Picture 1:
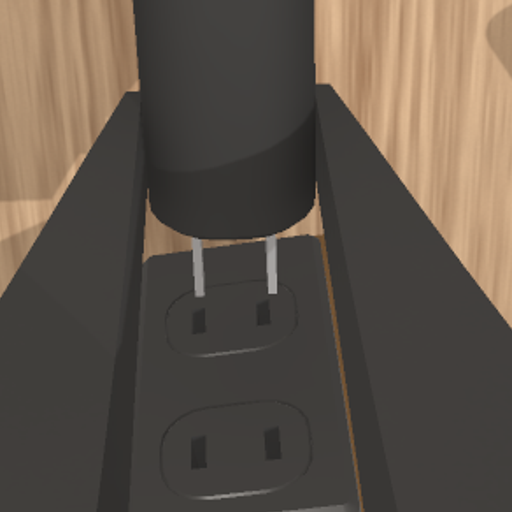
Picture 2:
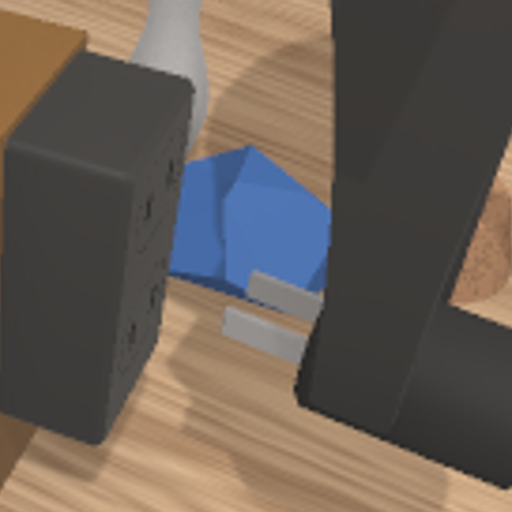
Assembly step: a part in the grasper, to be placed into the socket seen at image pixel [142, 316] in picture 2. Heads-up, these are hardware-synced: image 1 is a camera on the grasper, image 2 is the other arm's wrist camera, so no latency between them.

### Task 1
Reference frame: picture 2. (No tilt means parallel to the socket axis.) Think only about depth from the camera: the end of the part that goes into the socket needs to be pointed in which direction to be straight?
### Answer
Toward the camera

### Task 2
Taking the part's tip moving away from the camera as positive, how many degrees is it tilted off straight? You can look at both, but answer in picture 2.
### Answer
5°

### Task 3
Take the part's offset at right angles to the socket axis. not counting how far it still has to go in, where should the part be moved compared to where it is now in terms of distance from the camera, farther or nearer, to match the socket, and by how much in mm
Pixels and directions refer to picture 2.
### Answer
farther, 13.6 mm

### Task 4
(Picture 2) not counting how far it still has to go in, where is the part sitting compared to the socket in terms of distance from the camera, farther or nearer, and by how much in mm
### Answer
nearer, 13.6 mm

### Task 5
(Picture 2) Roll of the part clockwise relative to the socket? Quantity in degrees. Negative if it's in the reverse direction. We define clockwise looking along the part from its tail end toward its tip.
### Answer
0

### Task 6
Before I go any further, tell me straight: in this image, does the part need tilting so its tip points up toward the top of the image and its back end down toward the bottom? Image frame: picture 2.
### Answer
No

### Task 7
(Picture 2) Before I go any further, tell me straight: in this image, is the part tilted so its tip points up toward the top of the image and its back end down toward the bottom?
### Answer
Yes

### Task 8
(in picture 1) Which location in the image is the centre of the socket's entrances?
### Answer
(230, 316)

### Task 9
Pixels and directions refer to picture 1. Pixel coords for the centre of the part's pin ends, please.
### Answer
(235, 285)

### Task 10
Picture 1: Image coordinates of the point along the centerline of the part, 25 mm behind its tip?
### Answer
(230, 165)

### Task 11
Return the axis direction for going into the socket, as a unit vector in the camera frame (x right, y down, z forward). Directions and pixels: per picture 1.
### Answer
[0.18, 0.88, 0.43]

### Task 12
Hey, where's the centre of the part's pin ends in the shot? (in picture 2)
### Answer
(236, 300)

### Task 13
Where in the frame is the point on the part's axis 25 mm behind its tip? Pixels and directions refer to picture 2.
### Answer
(351, 346)

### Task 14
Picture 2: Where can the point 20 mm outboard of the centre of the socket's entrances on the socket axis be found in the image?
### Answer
(231, 345)

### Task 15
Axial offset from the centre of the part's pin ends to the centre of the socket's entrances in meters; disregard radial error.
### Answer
0.0197 m

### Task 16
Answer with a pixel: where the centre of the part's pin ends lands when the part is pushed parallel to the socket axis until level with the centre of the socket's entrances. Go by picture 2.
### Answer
(144, 271)

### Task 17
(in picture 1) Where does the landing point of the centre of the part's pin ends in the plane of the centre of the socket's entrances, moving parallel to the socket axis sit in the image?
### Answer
(252, 370)
